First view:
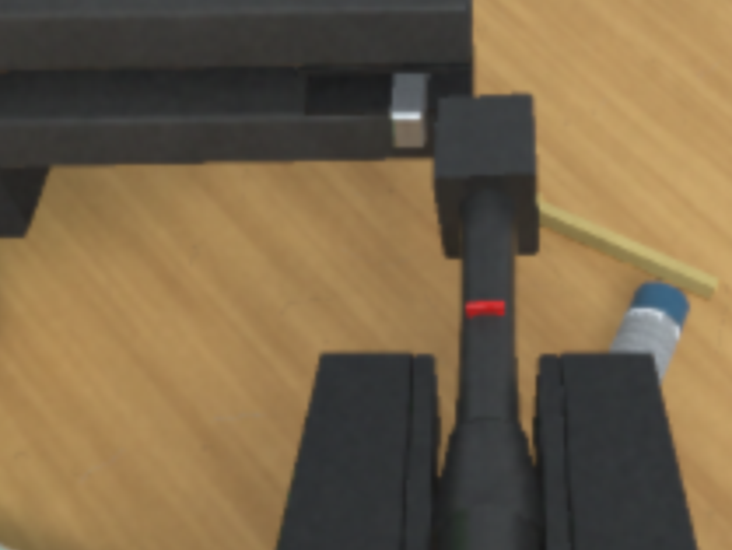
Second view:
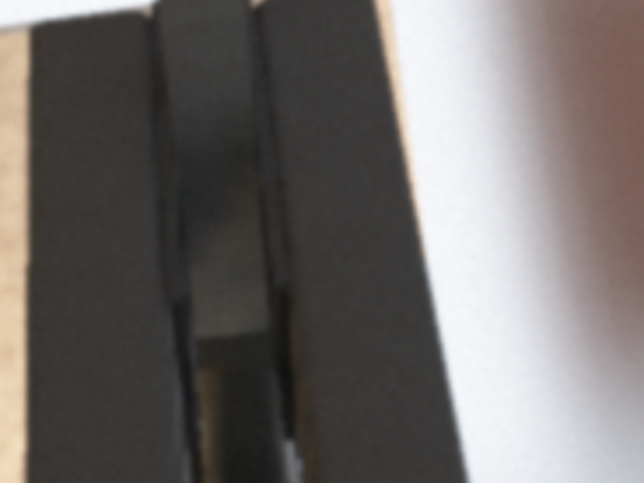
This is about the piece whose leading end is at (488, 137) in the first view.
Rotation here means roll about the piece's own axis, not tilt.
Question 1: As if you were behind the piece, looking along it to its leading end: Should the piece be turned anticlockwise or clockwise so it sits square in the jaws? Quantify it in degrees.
clockwise, 4°
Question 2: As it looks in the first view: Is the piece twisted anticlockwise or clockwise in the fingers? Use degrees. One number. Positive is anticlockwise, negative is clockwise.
4
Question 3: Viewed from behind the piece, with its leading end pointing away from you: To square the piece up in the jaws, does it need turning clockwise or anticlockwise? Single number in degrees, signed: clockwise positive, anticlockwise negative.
4
